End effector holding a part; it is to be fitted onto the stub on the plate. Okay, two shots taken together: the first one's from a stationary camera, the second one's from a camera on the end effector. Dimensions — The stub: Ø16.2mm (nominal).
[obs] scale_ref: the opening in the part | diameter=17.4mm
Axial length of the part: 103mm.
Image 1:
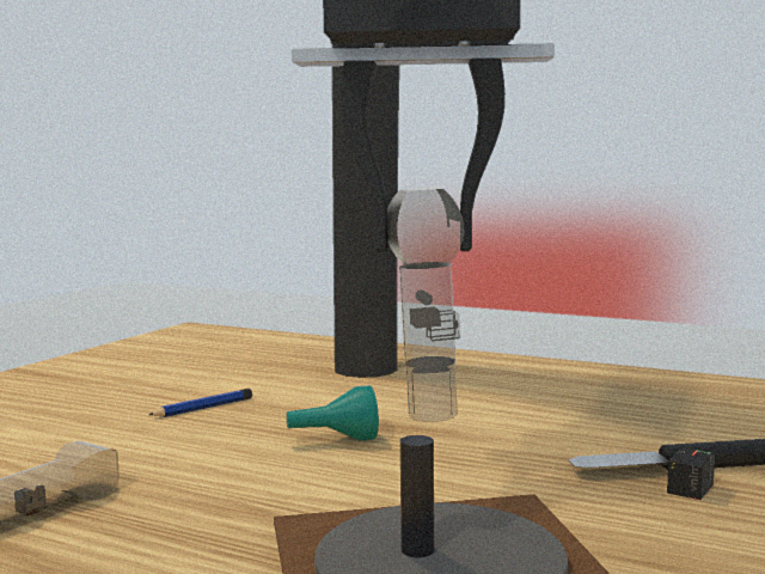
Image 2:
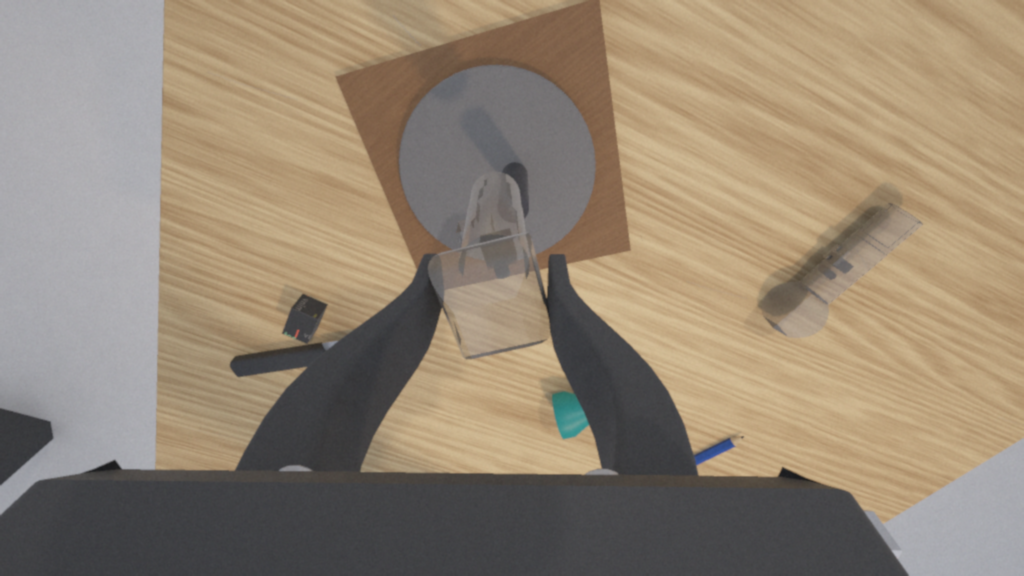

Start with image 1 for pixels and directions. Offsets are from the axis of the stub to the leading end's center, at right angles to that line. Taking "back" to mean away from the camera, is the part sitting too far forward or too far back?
too far forward
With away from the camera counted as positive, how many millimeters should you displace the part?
12 mm
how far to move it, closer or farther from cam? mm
farther, 12 mm
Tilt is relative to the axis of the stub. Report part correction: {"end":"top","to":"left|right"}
{"end":"top","to":"right"}
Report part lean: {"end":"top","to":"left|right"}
{"end":"top","to":"left"}
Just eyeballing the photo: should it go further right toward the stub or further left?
It should go further left.
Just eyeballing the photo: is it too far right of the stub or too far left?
It's too far right.
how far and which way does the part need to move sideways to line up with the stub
8 mm left
